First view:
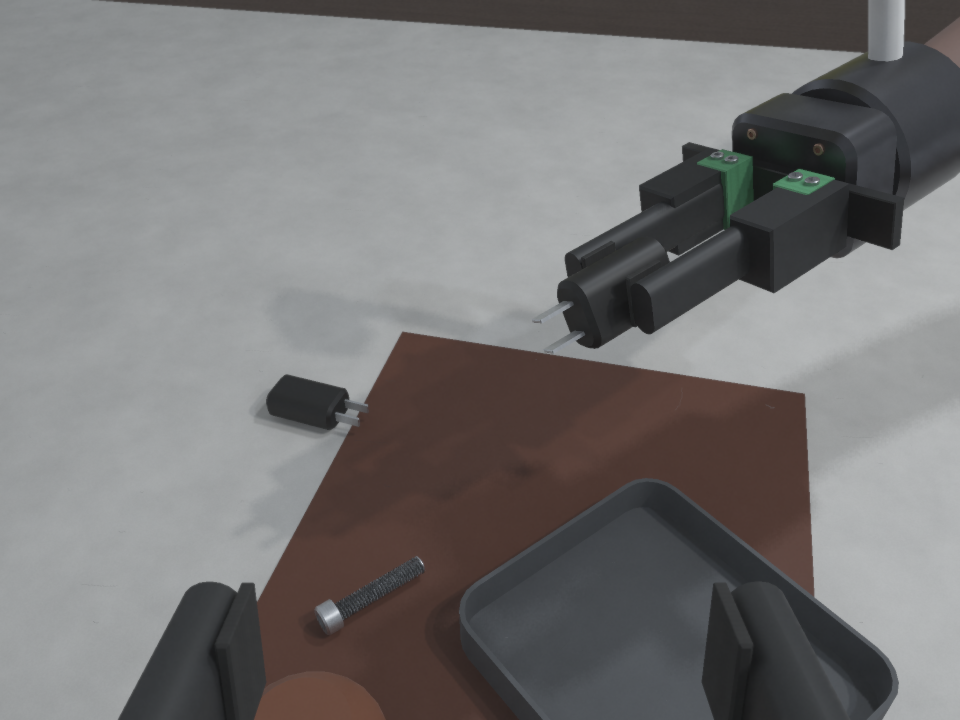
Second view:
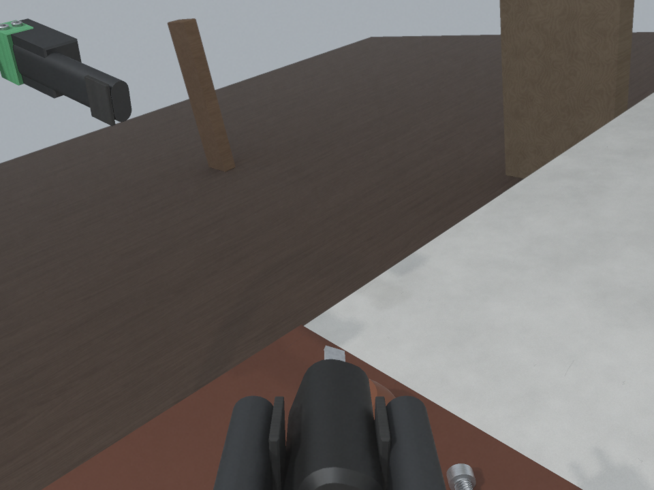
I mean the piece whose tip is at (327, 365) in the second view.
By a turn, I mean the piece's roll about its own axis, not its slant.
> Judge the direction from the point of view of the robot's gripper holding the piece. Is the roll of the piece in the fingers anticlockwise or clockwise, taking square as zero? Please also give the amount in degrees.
clockwise, 20°
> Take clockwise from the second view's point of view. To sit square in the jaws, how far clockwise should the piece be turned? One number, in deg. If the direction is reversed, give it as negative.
-20
